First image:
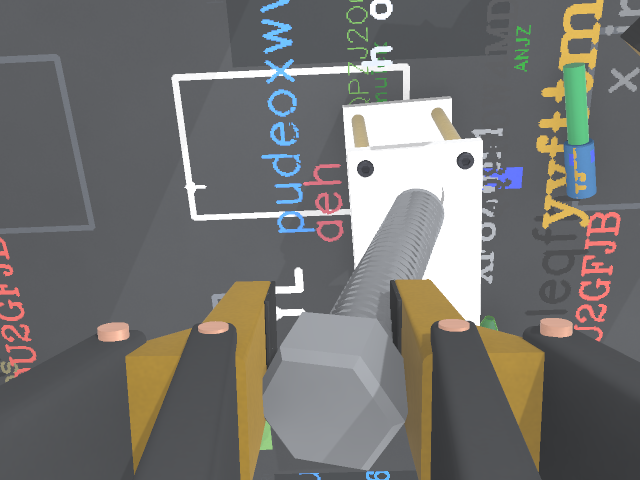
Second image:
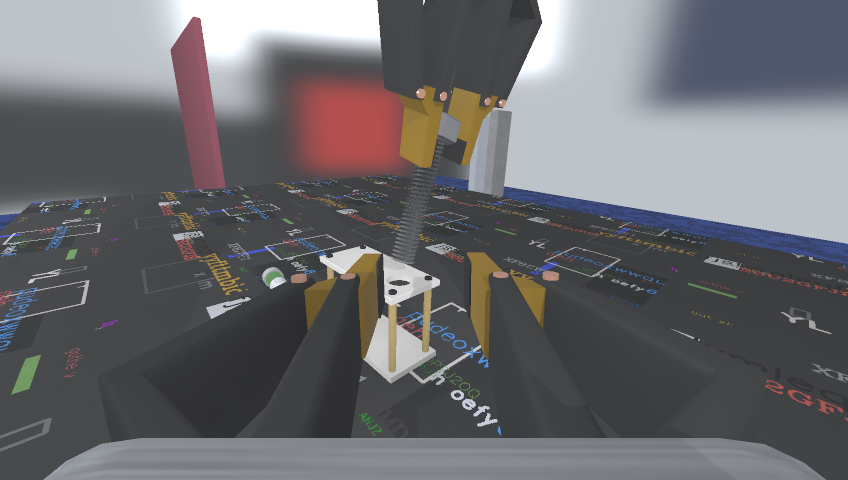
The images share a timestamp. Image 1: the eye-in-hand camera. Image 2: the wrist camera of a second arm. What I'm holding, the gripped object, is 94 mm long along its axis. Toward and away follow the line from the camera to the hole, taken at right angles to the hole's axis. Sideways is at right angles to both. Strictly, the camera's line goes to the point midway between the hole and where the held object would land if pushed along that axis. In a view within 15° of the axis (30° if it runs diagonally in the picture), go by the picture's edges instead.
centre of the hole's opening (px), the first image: (417, 197)
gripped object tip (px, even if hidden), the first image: (418, 212)
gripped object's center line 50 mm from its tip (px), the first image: (379, 294)
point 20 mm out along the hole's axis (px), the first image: (425, 223)
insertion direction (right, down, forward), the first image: [0.01, -0.42, 0.91]
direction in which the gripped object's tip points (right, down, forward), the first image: [0.31, -0.41, 0.86]
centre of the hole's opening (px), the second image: (399, 279)
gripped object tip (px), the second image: (402, 260)
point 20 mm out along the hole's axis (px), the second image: (399, 251)
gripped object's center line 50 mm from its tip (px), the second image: (421, 185)
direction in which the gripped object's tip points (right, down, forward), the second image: [-0.25, 0.96, 0.10]
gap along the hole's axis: 13.7 mm
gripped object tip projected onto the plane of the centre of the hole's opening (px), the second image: (401, 279)
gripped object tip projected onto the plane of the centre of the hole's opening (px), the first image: (413, 195)
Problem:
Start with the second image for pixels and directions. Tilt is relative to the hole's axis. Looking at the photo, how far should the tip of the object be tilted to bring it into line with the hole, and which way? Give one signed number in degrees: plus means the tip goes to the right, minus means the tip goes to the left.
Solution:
13°
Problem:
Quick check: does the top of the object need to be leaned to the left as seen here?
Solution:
Yes.
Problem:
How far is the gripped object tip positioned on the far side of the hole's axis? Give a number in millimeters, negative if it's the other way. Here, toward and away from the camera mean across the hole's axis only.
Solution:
0.1
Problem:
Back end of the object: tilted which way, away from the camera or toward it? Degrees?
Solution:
Away from the camera, 11°
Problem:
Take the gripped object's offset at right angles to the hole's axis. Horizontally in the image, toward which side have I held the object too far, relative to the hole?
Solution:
The right.
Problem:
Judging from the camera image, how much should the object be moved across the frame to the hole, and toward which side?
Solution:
1.6 mm toward the left
